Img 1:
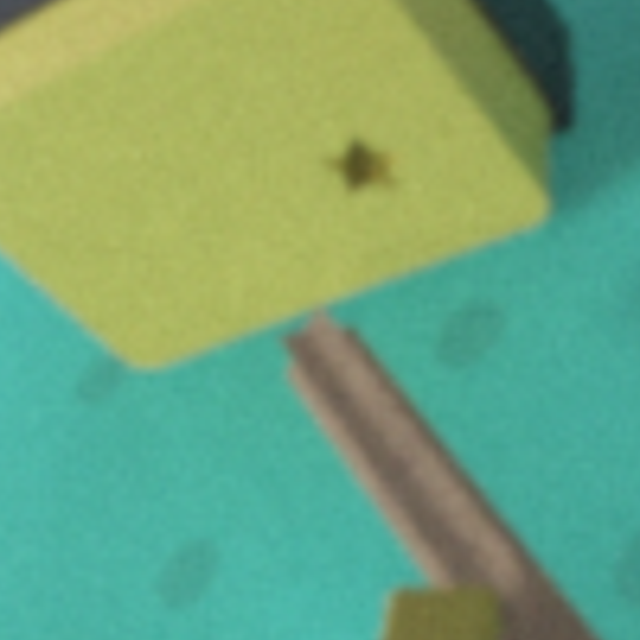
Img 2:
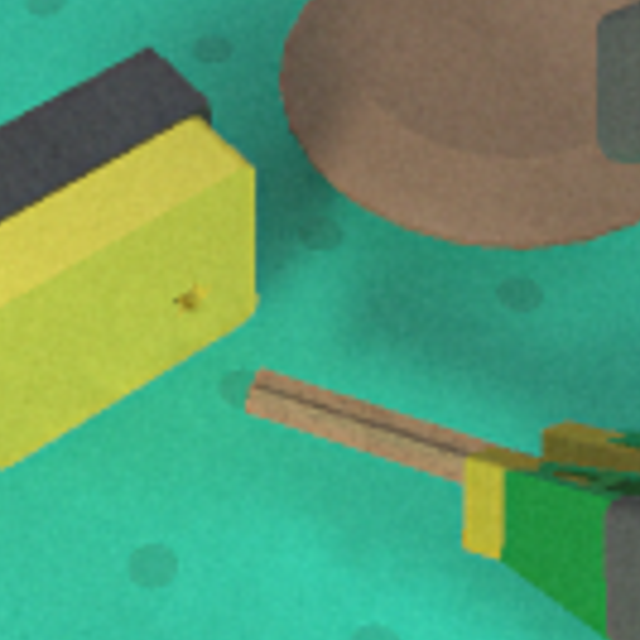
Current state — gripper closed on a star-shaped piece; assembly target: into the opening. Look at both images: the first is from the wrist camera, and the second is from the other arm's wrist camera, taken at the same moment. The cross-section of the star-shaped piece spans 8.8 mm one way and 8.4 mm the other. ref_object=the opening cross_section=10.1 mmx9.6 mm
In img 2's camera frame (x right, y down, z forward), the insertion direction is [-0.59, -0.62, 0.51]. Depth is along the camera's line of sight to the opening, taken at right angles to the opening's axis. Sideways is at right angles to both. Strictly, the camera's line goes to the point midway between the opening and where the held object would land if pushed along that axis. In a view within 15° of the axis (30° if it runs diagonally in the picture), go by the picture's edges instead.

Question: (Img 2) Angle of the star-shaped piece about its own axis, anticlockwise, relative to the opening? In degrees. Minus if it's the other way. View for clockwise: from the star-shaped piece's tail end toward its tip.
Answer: -26
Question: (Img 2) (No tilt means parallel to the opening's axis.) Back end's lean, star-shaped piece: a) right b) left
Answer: a
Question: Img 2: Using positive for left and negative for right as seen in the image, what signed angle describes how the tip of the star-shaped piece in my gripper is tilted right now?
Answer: 28°
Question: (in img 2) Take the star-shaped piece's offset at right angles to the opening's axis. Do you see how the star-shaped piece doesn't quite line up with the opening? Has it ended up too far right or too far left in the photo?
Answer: It's ended up too far left.
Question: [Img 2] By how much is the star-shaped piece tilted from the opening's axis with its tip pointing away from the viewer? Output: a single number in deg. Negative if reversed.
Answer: -16
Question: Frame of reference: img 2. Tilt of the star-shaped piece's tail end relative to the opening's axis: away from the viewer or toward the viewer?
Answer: away
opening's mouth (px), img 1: (364, 167)
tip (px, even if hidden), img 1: (313, 341)
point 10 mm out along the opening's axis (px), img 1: (358, 230)
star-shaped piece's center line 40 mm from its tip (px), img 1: (489, 579)
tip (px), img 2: (251, 390)
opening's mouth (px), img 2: (192, 299)
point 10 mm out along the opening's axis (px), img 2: (223, 331)
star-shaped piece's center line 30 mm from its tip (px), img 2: (405, 440)
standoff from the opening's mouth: 24.4 mm
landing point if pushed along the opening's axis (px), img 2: (174, 309)
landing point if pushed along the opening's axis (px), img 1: (333, 179)
